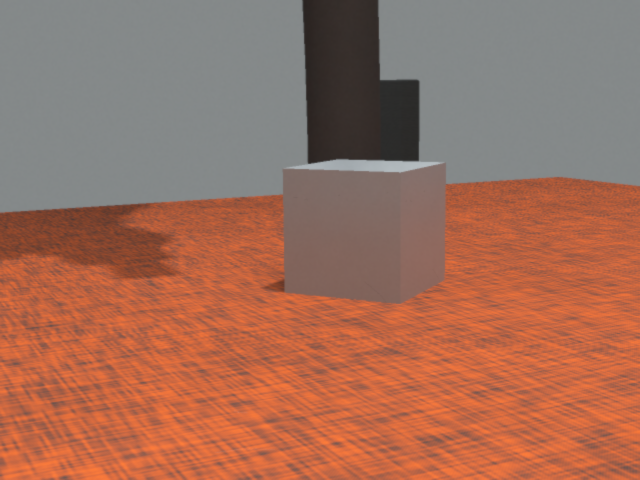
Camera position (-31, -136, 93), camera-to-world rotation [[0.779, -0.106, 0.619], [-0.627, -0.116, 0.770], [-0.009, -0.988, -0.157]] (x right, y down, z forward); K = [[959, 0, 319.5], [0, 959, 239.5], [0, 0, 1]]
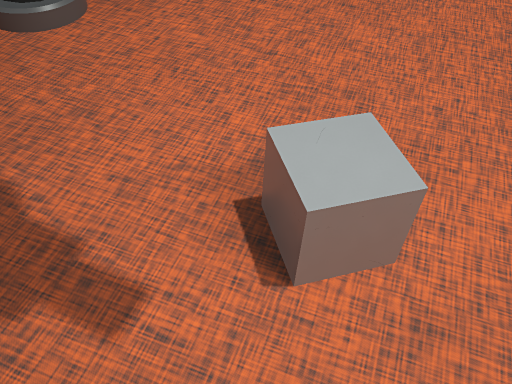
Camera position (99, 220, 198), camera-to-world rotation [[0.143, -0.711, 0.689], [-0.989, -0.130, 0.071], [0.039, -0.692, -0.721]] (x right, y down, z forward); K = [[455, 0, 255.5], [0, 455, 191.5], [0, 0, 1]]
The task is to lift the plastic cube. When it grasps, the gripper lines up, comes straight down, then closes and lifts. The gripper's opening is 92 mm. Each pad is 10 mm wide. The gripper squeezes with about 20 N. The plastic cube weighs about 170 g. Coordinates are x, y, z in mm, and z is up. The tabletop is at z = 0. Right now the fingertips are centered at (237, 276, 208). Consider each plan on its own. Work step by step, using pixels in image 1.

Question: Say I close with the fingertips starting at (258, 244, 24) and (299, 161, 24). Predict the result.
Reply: Open fingertips: (295, 226) and (473, 236)
Their height above the table: 24 mm
Way in: clear.
The fingers overlap it by 33 mm from their tips.
Width at the pads: 56 mm
Once gripped, the pads press on it head-on.
Weight: about 170 g
Center of mass: (366, 226), 16 mm horizontally from the middle of where it's gripped
The pads can hold that.
Answer: It's held firmly, and lifts cleanly.

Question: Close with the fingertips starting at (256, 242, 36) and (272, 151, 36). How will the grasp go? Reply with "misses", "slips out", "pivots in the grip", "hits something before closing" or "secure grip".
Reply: Open fingertips: (294, 204) and (448, 219)
Their height above the table: 36 mm
Way in: clear.
The fingers overlap it by 22 mm from their tips.
Width at the pads: 61 mm
Once gripped, the pads press on it about 15° from head-on.
Weight: about 170 g
Center of mass: (366, 226), 1 mm horizontally from the middle of where it's gripped
The pads can hold that.
Answer: secure grip
